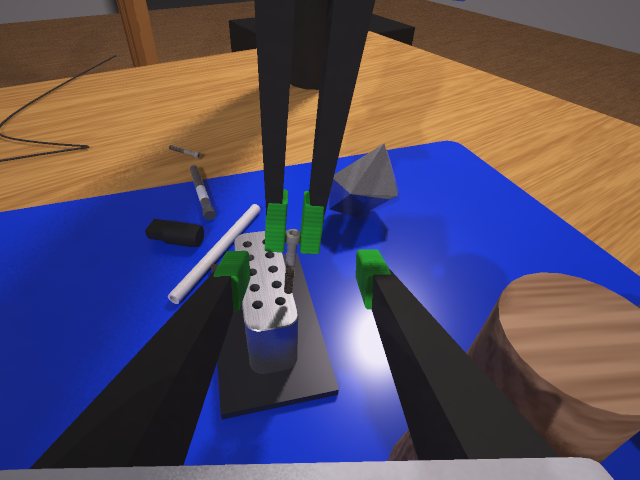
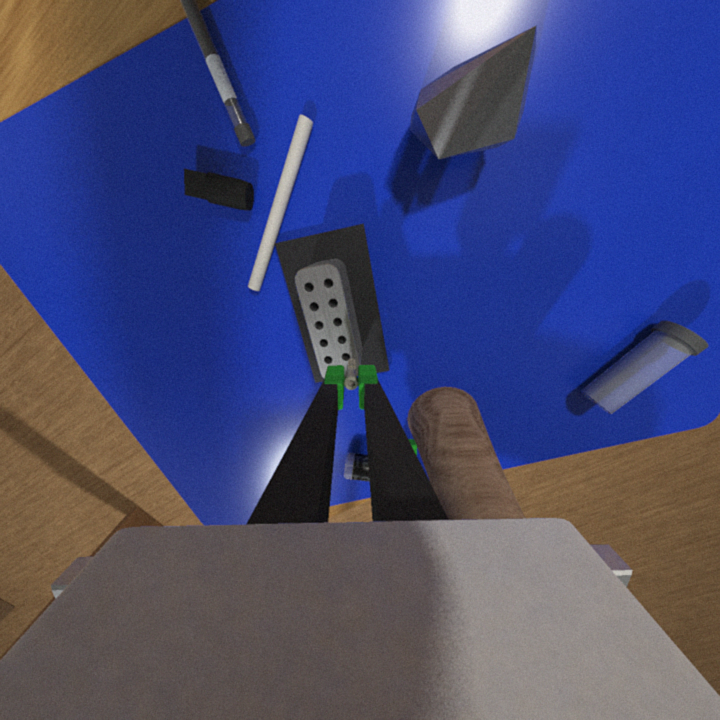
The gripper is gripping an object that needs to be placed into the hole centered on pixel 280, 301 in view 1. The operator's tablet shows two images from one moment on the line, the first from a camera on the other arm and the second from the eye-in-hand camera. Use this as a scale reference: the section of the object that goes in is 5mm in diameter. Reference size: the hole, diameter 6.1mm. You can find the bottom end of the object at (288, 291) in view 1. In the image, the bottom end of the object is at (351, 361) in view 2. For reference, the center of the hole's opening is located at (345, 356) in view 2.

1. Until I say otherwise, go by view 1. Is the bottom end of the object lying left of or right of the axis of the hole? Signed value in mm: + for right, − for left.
4.5
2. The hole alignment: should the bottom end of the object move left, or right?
Left
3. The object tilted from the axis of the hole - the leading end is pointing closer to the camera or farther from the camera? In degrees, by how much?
Closer, 6°
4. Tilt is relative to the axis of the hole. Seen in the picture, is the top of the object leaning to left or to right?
right
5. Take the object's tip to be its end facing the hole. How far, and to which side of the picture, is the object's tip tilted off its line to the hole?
4° to the left
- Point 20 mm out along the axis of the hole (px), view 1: (279, 276)
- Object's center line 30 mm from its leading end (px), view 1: (292, 247)
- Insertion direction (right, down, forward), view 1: [-0.04, 0.75, 0.66]
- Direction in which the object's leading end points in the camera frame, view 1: [-0.10, 0.81, 0.58]
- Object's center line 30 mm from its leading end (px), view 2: (351, 377)
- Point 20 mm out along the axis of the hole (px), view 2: (343, 369)
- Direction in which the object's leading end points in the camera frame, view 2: [-0.02, -0.30, 0.95]
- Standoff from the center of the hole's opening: 8.1 mm
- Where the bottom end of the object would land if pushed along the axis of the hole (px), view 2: (352, 356)
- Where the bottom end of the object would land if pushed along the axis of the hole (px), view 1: (288, 300)
